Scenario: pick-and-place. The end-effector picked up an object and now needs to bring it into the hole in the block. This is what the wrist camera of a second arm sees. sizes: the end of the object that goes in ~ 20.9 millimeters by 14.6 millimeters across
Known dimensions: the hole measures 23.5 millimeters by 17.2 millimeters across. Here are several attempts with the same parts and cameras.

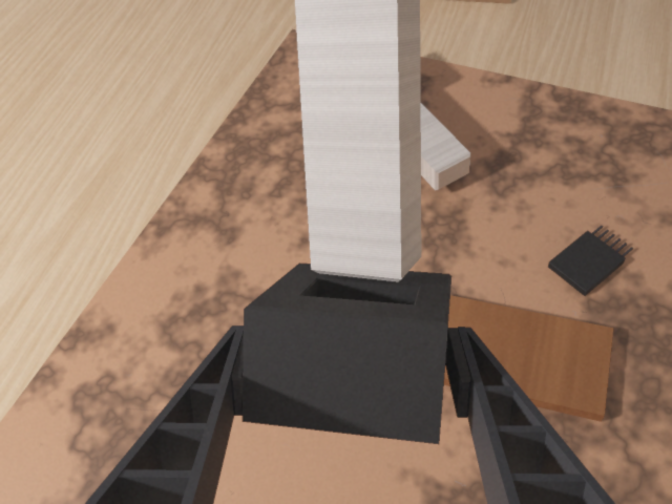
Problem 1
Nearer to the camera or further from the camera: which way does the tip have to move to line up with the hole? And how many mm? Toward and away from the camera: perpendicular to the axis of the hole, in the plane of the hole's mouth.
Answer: Nearer, 5 mm
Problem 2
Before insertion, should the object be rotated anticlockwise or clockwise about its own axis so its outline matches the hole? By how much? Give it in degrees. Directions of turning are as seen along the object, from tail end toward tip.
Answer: Anticlockwise, 13 deg
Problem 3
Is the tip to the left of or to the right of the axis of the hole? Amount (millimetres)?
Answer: Right, 1 mm
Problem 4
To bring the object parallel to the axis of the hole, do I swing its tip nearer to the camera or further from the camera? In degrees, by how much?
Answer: Nearer, 8 deg
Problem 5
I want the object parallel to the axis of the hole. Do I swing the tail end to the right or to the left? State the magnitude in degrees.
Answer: Right, 4 deg
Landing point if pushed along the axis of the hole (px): [366, 285]

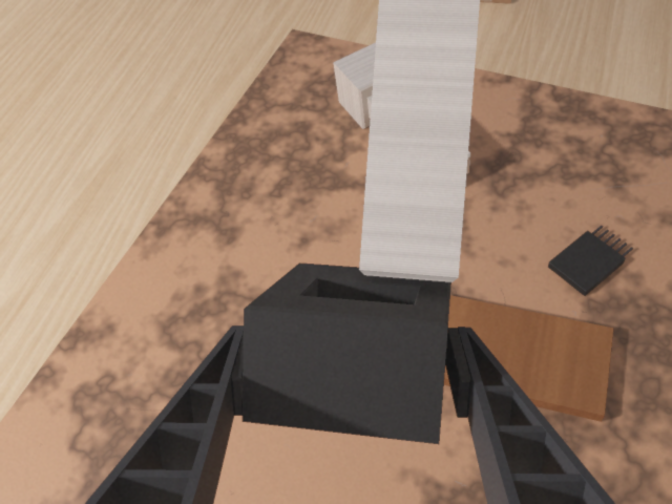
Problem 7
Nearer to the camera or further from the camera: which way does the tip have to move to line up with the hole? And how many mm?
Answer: Nearer, 3 mm
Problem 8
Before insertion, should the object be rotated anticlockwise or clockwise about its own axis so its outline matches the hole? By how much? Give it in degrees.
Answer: Clockwise, 1 deg
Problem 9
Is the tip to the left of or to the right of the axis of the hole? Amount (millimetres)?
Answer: Right, 10 mm
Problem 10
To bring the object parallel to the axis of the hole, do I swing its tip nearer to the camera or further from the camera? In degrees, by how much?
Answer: Further, 9 deg
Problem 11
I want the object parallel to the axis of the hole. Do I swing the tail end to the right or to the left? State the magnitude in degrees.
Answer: Left, 1 deg
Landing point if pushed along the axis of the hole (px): [408, 289]

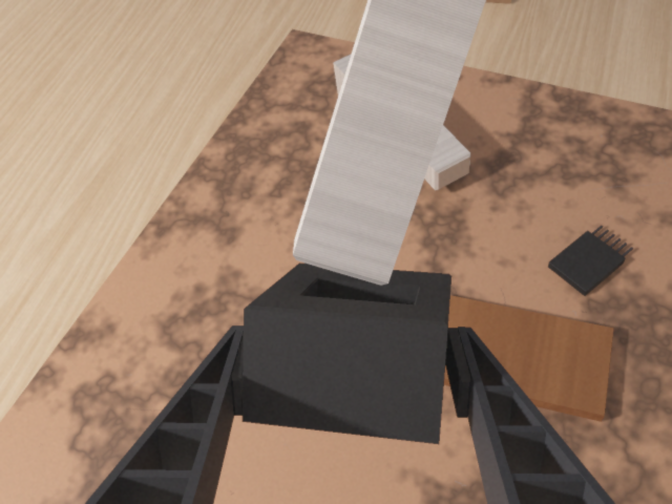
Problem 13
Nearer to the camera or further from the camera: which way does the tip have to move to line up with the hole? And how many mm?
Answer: Nearer, 1 mm
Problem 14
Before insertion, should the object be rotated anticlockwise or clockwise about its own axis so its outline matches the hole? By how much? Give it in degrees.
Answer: Clockwise, 13 deg
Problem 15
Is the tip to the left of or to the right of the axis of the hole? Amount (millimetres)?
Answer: Left, 6 mm
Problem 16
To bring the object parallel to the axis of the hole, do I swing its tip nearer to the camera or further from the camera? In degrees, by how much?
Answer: Nearer, 2 deg
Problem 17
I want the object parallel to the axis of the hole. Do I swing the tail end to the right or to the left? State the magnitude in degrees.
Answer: Left, 15 deg
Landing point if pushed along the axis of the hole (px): [337, 287]

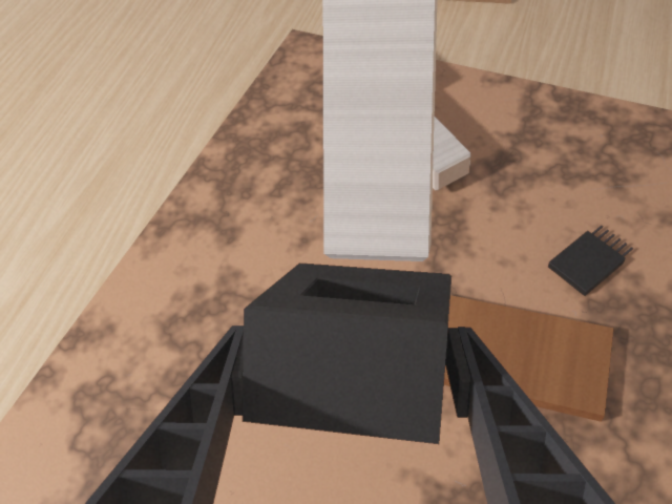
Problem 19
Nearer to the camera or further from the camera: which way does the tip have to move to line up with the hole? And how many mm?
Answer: Further, 4 mm
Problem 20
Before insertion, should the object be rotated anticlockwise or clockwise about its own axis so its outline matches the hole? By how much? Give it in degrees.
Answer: 0 deg
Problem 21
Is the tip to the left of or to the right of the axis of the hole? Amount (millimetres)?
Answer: Right, 3 mm
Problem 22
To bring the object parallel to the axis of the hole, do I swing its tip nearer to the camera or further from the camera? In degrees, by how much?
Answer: Nearer, 1 deg
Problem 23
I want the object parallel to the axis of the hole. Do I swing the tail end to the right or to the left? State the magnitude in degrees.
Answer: Right, 2 deg
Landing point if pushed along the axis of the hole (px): [377, 295]

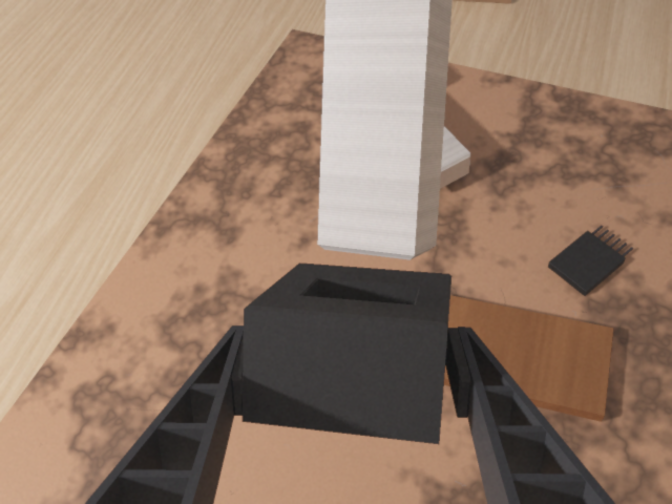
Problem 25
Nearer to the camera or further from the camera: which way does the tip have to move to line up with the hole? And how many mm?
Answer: Further, 4 mm
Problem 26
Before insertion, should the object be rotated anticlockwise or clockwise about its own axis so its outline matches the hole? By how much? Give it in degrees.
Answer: Anticlockwise, 14 deg
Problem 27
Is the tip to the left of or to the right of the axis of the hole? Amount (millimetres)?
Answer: Right, 3 mm
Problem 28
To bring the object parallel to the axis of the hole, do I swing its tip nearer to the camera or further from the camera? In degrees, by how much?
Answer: 0 deg
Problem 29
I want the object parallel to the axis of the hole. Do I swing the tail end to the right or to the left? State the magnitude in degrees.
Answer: 0 deg
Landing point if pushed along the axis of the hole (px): [375, 295]

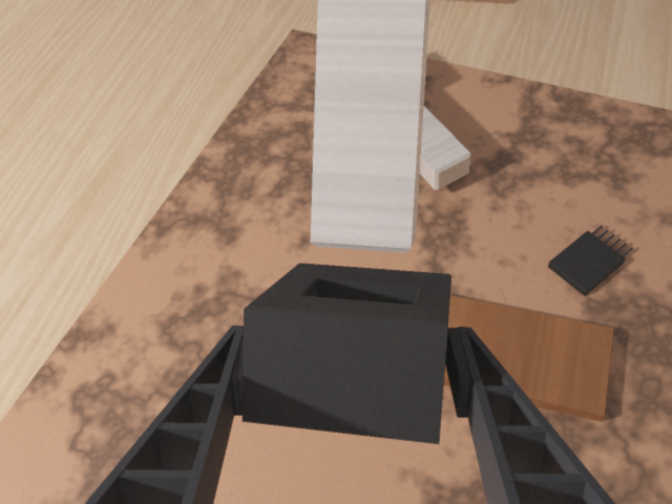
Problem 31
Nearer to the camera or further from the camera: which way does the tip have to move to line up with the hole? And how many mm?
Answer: 0 mm
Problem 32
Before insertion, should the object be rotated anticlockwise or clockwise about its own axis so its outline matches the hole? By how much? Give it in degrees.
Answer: 0 deg
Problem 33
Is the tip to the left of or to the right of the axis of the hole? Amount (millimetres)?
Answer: 0 mm
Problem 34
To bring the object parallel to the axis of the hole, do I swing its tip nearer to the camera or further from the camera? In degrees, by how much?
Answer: 0 deg
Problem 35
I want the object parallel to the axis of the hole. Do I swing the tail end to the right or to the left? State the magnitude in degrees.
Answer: 0 deg
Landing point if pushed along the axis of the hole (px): [362, 290]
